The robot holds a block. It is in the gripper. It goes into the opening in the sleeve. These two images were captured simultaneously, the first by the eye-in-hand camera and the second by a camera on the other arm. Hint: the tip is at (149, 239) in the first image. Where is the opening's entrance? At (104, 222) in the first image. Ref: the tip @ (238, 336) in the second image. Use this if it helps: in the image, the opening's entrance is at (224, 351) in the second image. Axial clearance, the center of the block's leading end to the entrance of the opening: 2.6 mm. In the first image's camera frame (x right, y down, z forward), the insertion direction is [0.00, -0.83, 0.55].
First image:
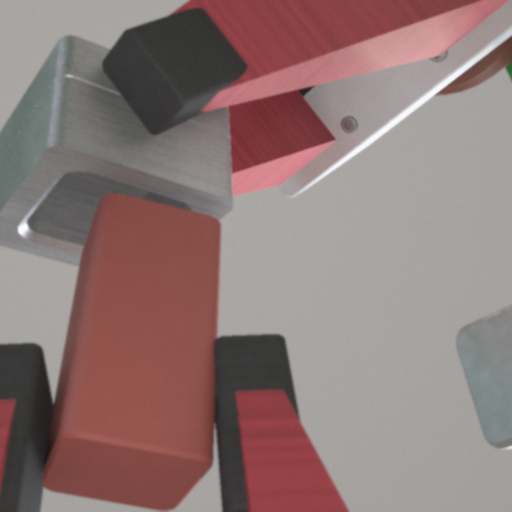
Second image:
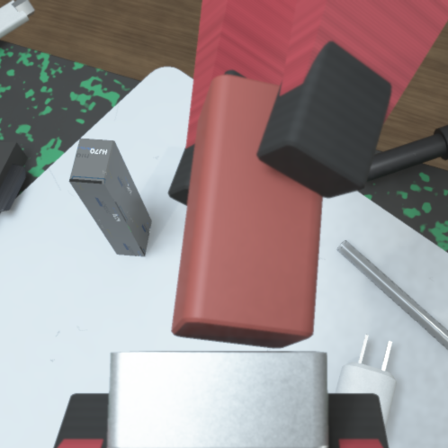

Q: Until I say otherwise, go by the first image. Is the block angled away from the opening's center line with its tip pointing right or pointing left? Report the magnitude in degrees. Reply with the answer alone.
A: right, 4 deg
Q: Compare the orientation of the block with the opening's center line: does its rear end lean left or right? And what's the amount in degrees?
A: left, 4 deg
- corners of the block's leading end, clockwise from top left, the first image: (106, 190), (222, 218), (187, 283), (82, 259)
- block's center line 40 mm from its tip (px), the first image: (124, 455)
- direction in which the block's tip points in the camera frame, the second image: [-0.09, 0.96, -0.26]
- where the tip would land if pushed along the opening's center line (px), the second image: (238, 351)
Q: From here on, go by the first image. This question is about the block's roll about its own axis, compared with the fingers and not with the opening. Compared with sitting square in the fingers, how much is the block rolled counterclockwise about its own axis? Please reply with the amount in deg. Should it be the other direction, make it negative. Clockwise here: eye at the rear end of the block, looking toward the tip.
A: -18
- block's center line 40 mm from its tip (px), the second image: (259, 126)
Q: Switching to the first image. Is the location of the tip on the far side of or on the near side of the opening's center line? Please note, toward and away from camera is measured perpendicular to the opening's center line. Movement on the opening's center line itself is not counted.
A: far side
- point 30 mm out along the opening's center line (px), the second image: (226, 192)
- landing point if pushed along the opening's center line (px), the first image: (149, 227)
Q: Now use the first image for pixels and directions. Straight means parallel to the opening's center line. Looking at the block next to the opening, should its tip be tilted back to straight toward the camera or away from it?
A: Its tip should be tilted back toward the camera.
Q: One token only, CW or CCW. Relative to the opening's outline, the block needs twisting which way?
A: CW
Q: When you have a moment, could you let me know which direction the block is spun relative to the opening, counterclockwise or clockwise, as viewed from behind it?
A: Counterclockwise
